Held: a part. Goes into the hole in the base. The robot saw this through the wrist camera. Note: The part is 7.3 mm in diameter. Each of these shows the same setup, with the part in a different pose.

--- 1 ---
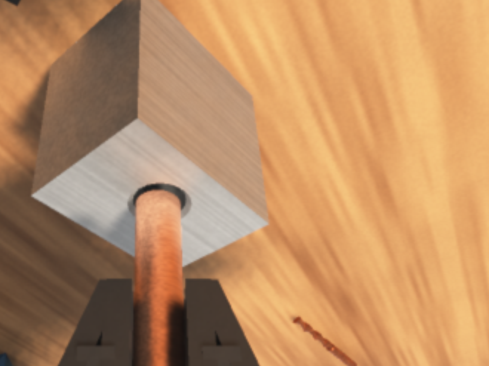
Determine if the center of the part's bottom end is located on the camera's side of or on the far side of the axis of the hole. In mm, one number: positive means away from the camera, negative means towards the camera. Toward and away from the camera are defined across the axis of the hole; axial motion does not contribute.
-0.1
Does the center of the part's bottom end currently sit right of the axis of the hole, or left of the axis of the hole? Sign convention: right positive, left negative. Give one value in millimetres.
-0.3
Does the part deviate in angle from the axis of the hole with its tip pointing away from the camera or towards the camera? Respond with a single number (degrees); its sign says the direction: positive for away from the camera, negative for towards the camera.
0
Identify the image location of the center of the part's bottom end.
[158, 205]

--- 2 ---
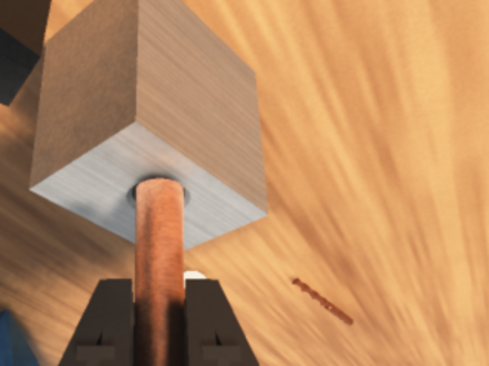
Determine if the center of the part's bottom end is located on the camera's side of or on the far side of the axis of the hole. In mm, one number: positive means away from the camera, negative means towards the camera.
-3.8
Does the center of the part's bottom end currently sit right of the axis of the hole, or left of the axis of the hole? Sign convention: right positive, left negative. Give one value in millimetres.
+0.2
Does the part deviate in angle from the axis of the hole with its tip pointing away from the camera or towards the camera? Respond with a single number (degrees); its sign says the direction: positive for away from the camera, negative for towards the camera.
-8
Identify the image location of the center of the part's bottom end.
[159, 189]

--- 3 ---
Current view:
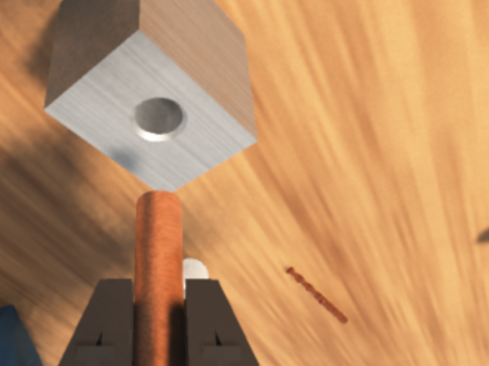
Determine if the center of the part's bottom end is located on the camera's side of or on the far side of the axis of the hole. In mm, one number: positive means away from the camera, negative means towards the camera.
0.0
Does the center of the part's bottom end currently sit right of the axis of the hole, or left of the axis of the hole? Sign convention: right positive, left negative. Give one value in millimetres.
0.0
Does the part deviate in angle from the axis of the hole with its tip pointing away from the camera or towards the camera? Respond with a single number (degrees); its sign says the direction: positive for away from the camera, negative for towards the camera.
0
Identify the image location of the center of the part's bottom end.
[158, 204]

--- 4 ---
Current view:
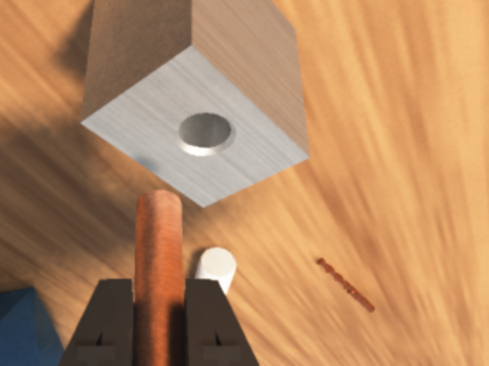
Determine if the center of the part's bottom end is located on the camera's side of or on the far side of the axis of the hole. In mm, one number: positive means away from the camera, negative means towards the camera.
+3.3
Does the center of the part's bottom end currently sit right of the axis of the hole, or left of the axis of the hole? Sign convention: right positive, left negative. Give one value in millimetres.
-7.4
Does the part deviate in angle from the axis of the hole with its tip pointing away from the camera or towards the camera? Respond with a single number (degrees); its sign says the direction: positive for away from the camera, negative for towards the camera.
+5
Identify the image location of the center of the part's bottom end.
[158, 204]

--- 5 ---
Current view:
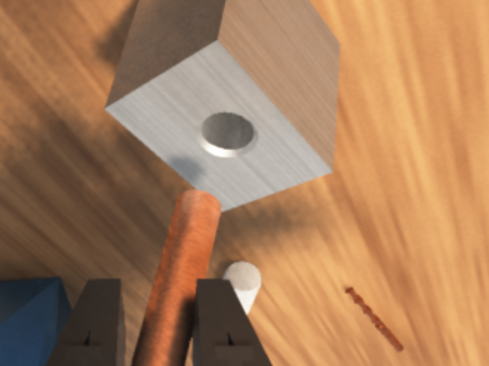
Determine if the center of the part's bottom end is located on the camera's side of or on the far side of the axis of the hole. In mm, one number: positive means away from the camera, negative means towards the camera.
+3.9
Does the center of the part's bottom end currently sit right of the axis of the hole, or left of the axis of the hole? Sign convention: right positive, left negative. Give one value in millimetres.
-2.3
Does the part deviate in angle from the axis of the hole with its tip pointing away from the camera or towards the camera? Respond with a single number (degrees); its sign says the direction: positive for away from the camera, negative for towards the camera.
+1
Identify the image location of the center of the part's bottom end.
[199, 204]

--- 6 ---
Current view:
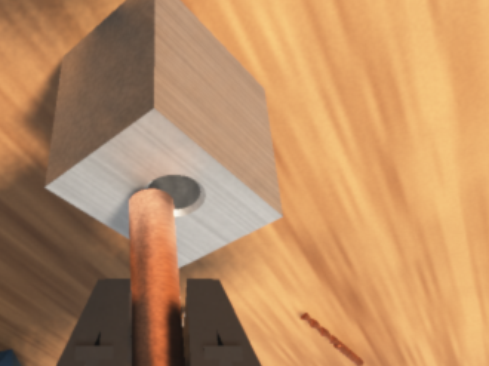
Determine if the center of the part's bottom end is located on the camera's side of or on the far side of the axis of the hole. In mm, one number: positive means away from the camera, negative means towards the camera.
+0.6
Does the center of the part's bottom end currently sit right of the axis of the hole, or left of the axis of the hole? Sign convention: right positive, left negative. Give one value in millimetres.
-3.7
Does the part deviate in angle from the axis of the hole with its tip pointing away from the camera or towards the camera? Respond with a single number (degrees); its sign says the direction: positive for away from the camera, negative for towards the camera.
-1
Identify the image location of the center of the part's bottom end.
[151, 203]

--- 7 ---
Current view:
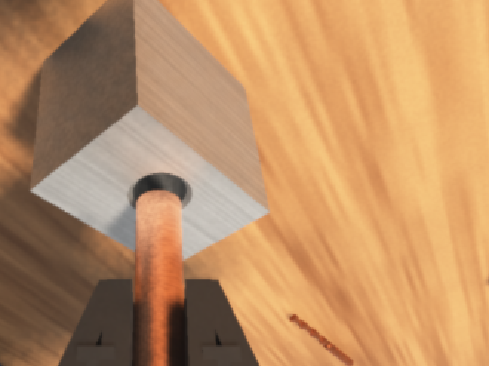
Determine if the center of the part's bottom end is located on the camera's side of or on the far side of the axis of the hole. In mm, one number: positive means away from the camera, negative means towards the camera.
+1.3
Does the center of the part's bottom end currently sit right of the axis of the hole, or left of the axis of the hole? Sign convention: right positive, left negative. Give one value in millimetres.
-0.3
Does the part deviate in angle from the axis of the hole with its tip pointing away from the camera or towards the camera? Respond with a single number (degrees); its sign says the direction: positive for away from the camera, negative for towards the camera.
-1
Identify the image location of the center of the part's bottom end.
[158, 204]

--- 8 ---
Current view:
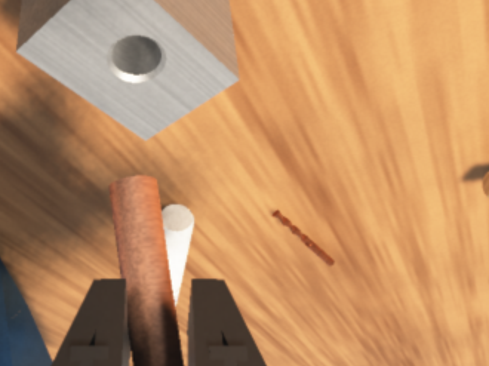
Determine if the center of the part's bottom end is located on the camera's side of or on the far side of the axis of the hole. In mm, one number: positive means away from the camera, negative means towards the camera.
-1.5
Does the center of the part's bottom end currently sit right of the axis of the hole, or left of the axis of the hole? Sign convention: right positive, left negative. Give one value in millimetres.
-0.9
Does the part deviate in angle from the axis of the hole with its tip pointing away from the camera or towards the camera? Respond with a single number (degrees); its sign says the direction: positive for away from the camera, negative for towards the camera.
-18
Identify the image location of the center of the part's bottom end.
[132, 184]
